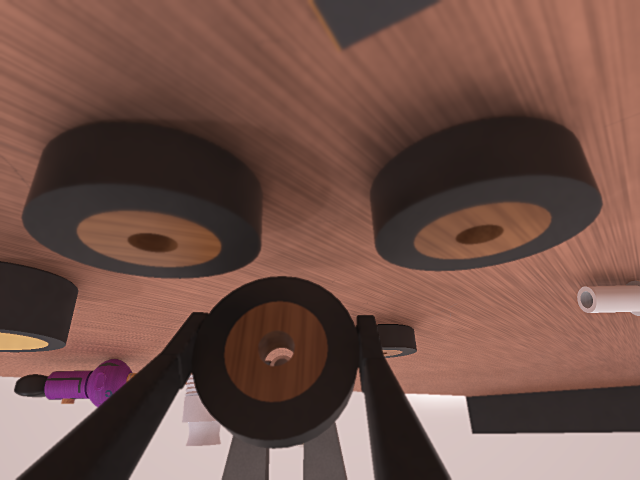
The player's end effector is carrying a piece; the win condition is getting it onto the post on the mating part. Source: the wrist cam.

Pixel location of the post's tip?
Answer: (281, 366)
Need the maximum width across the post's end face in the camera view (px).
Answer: 17
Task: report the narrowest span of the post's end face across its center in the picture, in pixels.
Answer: 16
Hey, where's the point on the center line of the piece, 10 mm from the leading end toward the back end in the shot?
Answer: (277, 352)
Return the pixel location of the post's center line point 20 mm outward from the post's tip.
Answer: (275, 343)
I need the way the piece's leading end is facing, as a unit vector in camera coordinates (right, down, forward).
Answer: [0.01, 0.59, 0.81]
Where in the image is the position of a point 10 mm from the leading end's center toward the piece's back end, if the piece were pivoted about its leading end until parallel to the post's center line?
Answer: (277, 352)
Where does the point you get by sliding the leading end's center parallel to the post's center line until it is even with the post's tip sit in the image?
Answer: (281, 367)
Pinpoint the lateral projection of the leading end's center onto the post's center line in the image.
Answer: (280, 363)
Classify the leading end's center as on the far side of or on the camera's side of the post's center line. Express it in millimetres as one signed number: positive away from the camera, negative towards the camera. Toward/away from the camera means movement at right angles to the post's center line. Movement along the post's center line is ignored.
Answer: -0.2
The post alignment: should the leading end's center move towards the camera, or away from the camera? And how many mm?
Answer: 0.2 mm away
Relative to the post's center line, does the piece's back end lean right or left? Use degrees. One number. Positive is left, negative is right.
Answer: 0
